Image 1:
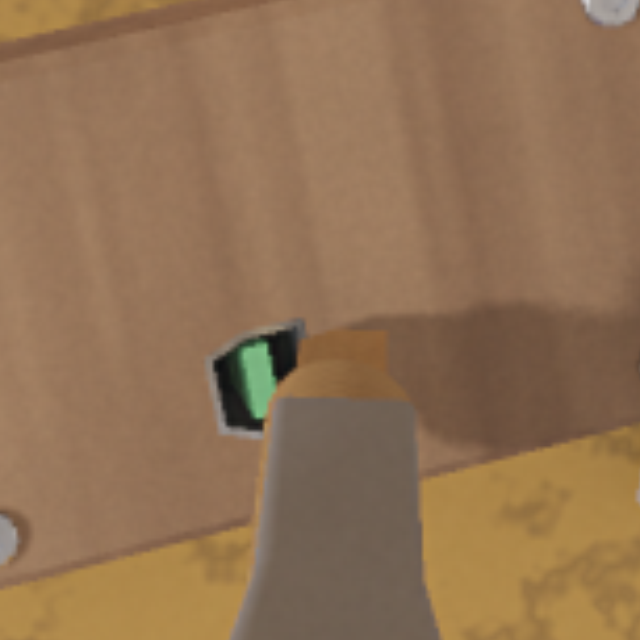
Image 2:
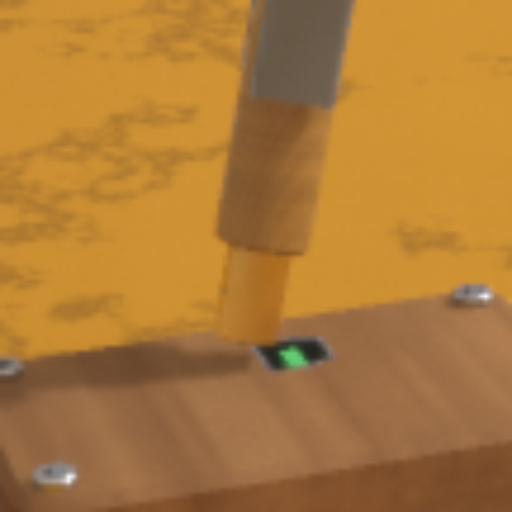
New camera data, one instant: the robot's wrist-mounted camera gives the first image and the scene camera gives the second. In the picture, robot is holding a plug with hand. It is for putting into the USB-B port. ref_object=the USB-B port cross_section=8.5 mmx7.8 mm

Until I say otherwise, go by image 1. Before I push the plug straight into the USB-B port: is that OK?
No. Swing the plug's tail end 14 degrees right and 9 degrees up in the image, pivoting on its leading end. Turn it 12 degrees counterclockwise, as seen from its tail end. Shift the plug 6.1 mm left and 1.6 mm down in the image. Then push it straight in.
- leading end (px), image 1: (341,371)
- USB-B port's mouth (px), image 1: (262,383)
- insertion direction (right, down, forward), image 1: [-0.20, -0.21, 0.96]
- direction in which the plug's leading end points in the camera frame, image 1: [0.04, -0.36, 0.93]
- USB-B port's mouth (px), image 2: (294,353)
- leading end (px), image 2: (244,336)
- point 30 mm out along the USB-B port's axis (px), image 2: (280,125)
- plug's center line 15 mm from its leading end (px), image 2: (265,219)
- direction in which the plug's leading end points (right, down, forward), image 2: [-0.15, 0.96, 0.23]
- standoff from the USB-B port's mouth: 3.4 mm
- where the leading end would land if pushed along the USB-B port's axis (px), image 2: (246,362)
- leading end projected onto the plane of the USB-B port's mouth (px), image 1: (332,361)
